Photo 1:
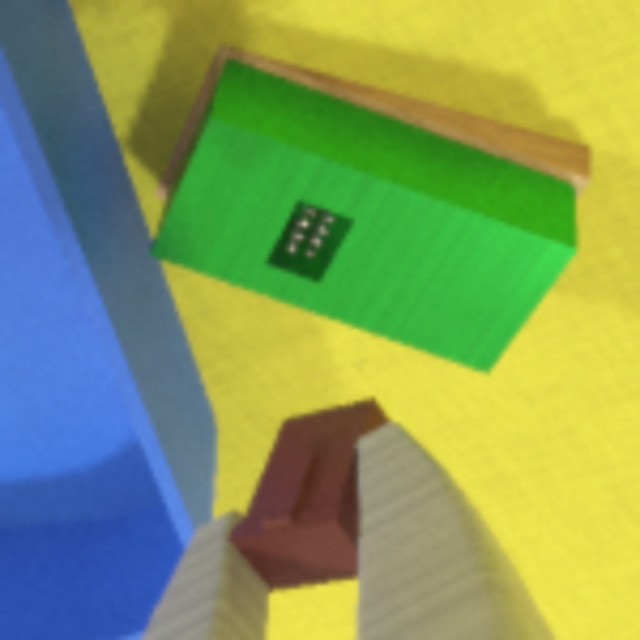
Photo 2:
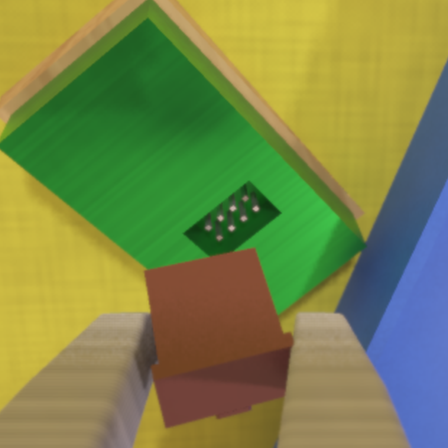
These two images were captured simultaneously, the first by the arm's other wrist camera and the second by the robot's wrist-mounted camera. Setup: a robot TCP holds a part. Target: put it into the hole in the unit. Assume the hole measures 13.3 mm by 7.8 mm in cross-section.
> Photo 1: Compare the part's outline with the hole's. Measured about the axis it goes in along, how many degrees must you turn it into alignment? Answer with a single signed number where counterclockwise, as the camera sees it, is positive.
+35 degrees

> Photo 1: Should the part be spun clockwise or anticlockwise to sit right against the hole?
anticlockwise

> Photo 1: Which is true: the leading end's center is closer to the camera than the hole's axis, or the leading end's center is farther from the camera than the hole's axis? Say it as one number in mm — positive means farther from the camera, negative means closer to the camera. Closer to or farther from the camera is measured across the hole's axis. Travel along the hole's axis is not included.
2.4

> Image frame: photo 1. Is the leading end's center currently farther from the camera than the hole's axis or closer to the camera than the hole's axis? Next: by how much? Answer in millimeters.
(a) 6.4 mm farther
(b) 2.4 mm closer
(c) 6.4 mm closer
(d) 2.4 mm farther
d

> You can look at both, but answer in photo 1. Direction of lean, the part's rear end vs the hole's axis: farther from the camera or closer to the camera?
closer

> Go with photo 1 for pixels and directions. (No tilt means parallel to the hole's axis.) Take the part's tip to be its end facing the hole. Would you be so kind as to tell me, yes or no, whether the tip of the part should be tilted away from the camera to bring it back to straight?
No

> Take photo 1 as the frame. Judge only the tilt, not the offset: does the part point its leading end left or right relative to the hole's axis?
right

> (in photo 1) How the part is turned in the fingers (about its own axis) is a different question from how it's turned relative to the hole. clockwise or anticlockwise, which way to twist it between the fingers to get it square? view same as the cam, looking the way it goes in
anticlockwise

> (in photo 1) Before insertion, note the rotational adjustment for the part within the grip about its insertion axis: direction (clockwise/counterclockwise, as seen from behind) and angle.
Counterclockwise, 2°

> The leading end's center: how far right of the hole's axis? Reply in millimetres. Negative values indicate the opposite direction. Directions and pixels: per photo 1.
7.6
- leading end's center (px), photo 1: (346, 429)
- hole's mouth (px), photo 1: (309, 242)
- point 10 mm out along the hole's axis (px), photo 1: (299, 303)
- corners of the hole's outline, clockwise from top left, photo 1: (298, 199), (355, 220), (319, 283), (264, 263)
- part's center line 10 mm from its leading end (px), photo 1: (320, 502)
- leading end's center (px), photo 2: (204, 279)
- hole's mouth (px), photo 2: (232, 223)
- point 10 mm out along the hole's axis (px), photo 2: (237, 257)
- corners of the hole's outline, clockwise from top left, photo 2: (182, 233), (249, 180), (282, 212), (217, 263)
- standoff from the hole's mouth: 24.6 mm
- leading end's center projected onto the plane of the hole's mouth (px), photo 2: (198, 188)
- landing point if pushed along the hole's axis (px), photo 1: (365, 264)

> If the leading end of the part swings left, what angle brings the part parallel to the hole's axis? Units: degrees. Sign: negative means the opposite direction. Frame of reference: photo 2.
-6

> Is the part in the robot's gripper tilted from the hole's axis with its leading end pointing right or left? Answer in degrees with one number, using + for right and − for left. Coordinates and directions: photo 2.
-6

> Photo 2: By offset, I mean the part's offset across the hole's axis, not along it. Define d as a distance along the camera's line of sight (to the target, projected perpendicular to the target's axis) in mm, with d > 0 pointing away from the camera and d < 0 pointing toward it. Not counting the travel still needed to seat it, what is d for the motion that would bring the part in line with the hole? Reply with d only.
6.6

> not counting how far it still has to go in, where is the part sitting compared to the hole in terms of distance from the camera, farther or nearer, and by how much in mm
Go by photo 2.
nearer, 6.6 mm
